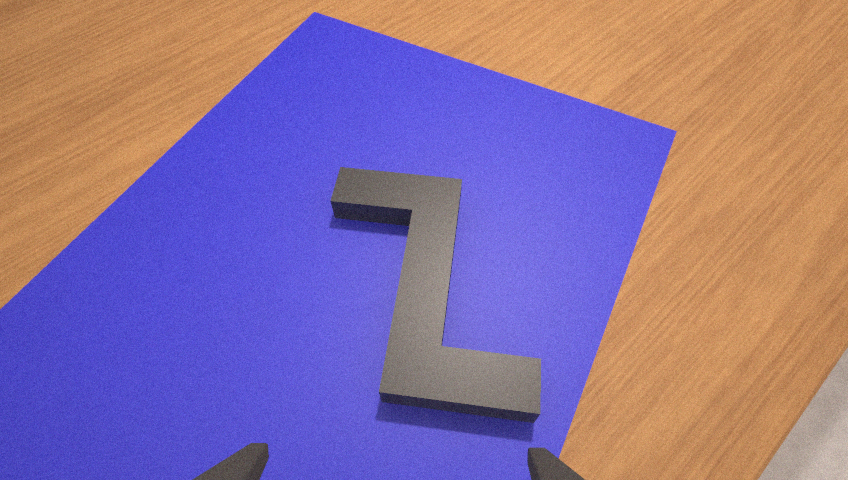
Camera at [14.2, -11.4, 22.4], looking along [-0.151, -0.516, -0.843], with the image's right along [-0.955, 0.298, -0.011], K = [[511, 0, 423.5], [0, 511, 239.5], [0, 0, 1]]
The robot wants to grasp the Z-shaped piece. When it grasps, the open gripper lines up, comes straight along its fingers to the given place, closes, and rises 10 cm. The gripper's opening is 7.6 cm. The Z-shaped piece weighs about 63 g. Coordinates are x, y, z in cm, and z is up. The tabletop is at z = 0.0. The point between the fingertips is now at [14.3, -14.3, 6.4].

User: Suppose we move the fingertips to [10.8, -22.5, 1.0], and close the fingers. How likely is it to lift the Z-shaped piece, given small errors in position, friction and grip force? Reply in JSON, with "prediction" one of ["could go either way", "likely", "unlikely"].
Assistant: {"prediction": "likely"}
